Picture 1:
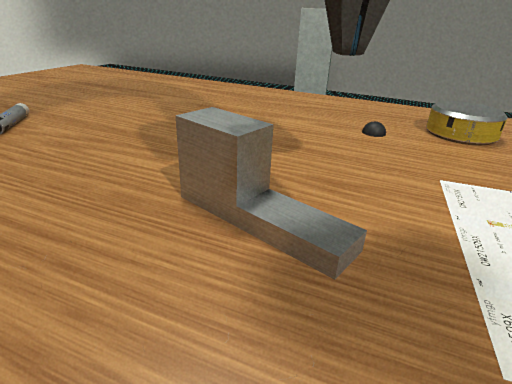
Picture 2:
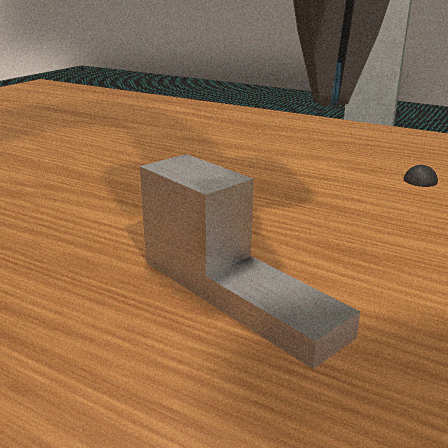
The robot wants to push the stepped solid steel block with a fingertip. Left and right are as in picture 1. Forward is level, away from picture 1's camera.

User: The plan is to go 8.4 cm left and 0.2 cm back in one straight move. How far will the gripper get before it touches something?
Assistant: All the way
